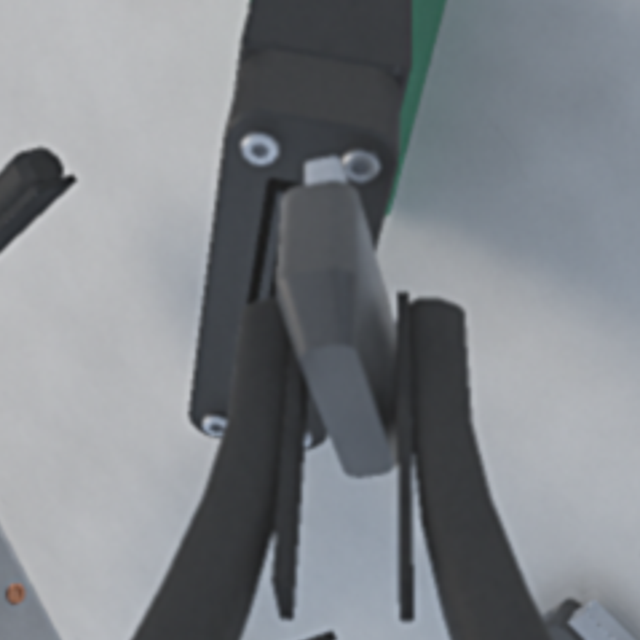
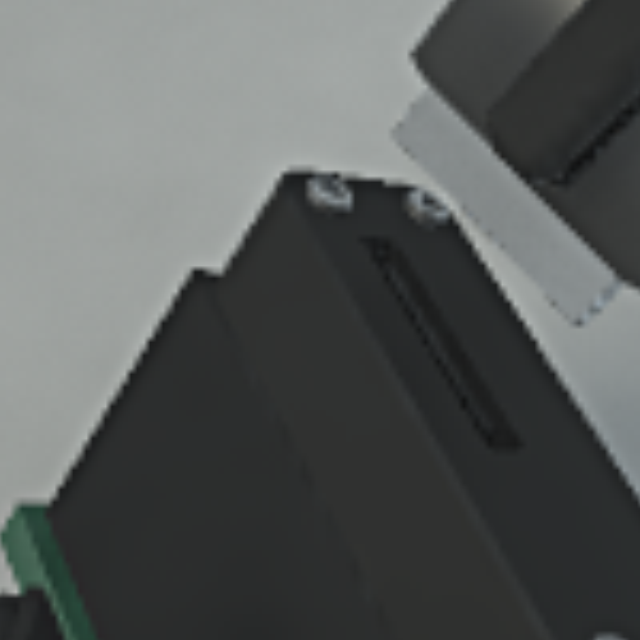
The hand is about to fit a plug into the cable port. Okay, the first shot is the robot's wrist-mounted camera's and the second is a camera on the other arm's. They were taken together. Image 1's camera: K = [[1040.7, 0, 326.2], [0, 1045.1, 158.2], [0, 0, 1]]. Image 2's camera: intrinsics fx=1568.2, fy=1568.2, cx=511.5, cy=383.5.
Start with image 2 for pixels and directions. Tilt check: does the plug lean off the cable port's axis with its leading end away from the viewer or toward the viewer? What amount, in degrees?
Toward, 2 deg
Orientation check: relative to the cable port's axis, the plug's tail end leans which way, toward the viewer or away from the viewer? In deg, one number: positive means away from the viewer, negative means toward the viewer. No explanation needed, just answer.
+2
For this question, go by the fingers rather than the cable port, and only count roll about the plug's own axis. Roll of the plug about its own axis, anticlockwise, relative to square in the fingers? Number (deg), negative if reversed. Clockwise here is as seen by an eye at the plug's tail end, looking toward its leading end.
+10
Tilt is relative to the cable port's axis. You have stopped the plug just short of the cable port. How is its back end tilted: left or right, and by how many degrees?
Right, 3°
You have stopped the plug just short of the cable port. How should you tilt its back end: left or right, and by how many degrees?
Left, 3°
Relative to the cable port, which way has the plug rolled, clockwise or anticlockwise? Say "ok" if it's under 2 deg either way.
Anticlockwise
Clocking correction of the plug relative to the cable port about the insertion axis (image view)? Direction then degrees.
CW 23 deg
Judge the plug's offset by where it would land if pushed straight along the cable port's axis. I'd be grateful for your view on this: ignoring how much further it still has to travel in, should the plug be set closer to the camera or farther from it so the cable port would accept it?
closer
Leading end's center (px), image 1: (347, 239)
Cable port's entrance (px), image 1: (271, 256)
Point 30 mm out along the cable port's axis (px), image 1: (244, 413)
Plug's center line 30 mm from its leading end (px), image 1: (349, 413)
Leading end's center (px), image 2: (490, 226)
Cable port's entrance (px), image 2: (440, 340)
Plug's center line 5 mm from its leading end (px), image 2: (517, 194)
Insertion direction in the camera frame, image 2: [-0.54, 0.67, 0.51]
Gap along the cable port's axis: 6 mm
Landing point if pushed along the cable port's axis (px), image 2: (460, 267)
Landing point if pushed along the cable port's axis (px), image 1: (349, 210)
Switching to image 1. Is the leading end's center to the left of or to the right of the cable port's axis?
Right
